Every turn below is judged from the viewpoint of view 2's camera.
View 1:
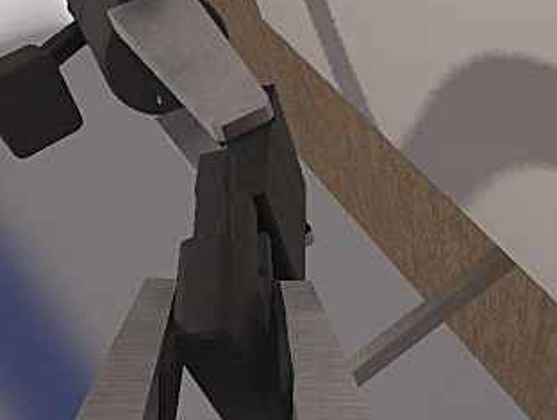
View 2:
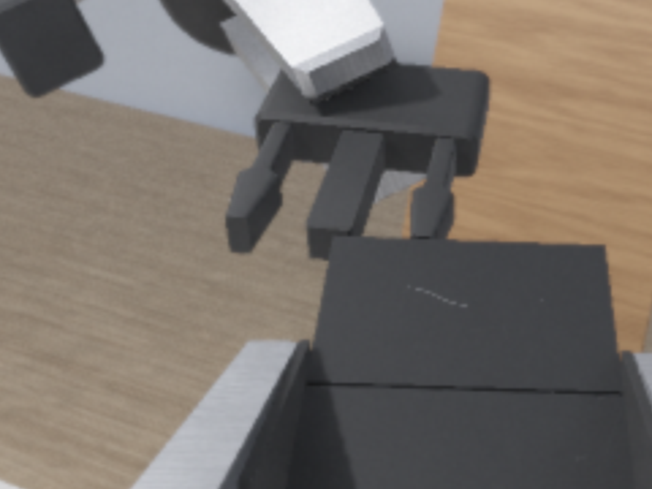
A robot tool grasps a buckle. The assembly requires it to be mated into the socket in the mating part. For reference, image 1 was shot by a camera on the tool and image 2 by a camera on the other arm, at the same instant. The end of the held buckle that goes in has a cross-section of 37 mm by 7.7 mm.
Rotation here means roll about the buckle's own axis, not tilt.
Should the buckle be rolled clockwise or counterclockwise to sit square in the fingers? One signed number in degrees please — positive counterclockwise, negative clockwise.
19

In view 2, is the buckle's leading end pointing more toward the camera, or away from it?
Toward
